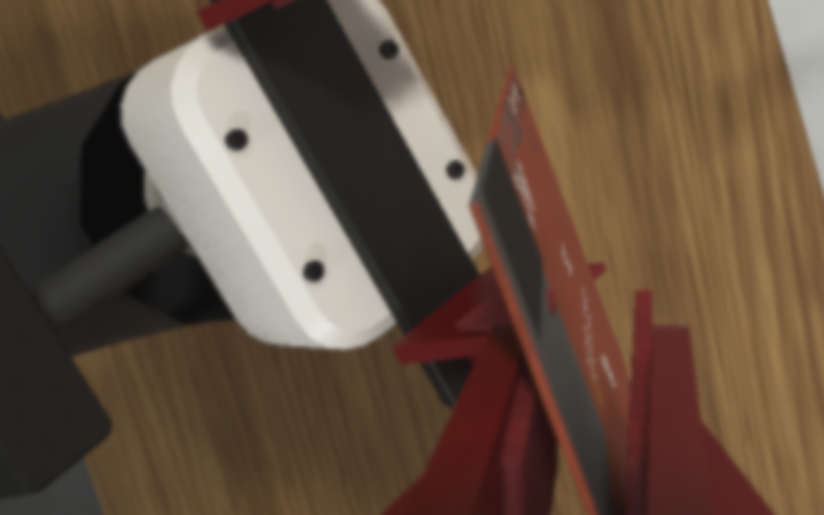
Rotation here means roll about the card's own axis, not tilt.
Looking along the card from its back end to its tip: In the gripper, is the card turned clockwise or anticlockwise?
Anticlockwise
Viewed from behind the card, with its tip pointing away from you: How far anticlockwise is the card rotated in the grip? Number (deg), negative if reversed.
20
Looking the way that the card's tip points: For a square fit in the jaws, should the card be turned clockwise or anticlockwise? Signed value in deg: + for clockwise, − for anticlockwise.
20
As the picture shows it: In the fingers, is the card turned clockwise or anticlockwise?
Anticlockwise
